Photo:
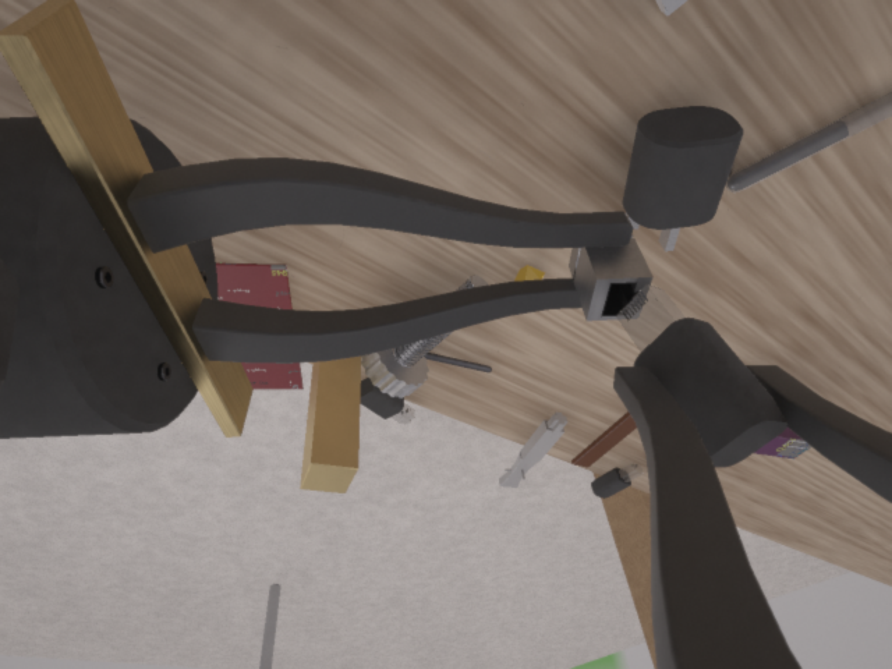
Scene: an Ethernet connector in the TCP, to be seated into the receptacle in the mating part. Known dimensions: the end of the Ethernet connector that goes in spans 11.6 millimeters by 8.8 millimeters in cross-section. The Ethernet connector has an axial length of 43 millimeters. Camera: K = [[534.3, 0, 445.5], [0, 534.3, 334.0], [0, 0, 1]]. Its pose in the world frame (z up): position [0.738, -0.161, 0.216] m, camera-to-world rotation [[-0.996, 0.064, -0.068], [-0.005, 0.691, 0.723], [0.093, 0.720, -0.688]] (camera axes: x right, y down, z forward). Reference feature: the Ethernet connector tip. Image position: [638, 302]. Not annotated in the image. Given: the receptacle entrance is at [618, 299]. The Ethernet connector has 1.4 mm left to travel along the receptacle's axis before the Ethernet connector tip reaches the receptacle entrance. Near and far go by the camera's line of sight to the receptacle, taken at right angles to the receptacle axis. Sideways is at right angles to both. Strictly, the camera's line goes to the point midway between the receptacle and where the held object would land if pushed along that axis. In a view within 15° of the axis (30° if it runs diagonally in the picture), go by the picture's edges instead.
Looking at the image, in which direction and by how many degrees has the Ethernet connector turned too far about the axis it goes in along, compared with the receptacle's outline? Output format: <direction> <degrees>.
clockwise 30

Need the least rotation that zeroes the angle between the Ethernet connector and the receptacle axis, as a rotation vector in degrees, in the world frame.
[1, 13, 0]

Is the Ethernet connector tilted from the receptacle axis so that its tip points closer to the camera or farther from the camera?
Closer

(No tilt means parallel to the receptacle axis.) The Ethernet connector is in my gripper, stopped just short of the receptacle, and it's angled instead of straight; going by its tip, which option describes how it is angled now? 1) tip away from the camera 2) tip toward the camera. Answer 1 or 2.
2

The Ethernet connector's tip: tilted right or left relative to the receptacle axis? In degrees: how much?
Left, 11°

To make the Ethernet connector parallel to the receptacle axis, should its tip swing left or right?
Right

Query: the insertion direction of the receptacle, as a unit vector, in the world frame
[-0.04, -0.01, -1.00]

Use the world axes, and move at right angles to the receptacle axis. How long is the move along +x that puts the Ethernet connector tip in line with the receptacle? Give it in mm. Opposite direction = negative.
+5
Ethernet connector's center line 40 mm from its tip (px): [735, 431]
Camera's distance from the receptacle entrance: 14.6 cm
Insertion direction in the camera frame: [-0.05, -0.73, 0.68]
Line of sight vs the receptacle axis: 47°
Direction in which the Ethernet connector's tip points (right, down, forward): [-0.27, -0.71, 0.65]
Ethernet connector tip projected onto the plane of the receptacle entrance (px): [637, 298]
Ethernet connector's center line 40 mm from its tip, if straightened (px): [696, 436]
